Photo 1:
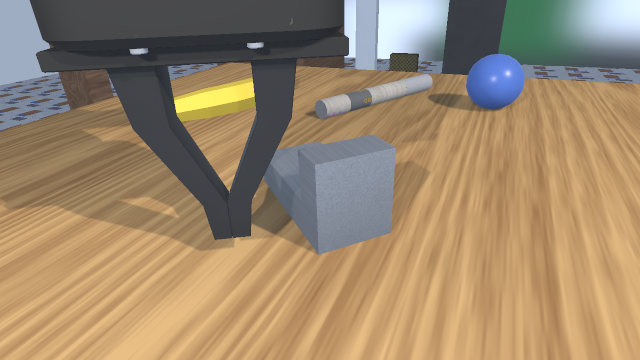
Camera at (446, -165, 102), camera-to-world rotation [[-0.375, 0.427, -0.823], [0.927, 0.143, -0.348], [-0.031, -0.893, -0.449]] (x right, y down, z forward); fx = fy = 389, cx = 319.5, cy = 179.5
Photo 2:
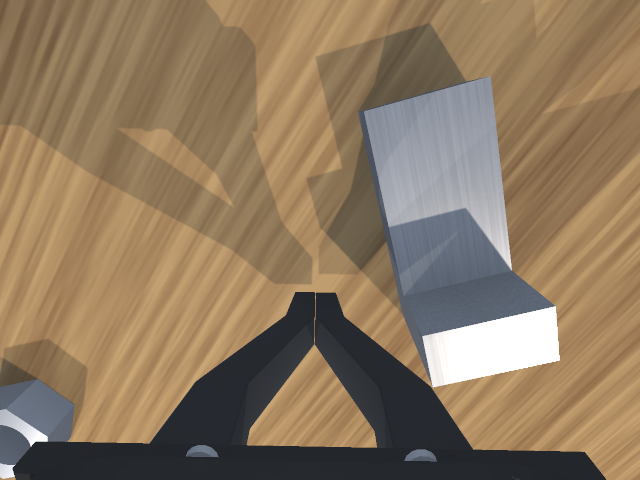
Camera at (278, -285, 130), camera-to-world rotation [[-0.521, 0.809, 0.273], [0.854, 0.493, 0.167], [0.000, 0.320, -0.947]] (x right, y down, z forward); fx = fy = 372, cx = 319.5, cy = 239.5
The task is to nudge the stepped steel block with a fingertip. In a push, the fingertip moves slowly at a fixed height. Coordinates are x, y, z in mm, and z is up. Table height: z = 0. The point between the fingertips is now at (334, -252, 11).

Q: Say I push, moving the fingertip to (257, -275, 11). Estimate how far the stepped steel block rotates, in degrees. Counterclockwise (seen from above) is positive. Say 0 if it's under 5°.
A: -16

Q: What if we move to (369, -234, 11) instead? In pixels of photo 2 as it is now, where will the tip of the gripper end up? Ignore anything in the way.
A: (308, 394)
